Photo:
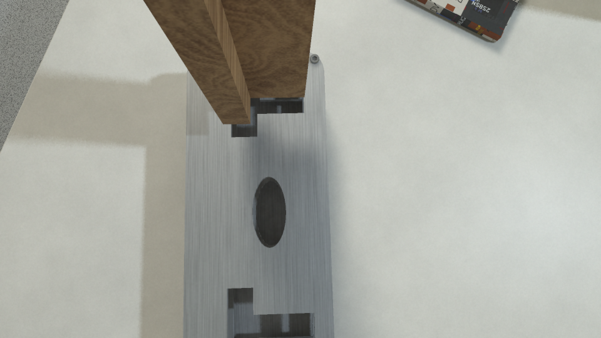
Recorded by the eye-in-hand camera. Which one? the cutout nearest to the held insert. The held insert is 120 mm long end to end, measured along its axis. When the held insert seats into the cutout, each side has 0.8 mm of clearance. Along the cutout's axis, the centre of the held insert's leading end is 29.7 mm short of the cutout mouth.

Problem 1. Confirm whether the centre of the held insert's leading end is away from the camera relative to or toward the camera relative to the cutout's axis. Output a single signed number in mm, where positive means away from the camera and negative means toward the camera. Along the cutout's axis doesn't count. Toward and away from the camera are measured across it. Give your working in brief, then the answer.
Tip at x=263, y=84, cutout at x=267, y=100
Gap along the axis ≈ 29.7 mm
Pushed straight in, it lands at x=267, y=103
Its miss has a component of 2.1 px toward the camera
Scale that way ≈ 1.66 px/mm
Offset = 2.1 / 1.66 = 1.3 mm
So: -1.3
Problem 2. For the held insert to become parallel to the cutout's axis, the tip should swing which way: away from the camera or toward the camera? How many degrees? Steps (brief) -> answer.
Tip at x=263, y=84
50 mm back along its center line: x=255, y=36
If it were straight, that would be at x=254, y=37
The difference has a component of 0.8 px away from the camera
At about 2.5 px/mm, that's 0.8 / 2.5 = 0.3 mm
Its rear end leans asin(0.3 / 50) = 0° that way
So: 0°
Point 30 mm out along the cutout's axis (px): x=263, y=82
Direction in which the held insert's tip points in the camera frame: [-0.03, 0.15, 0.99]
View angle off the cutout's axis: 18°
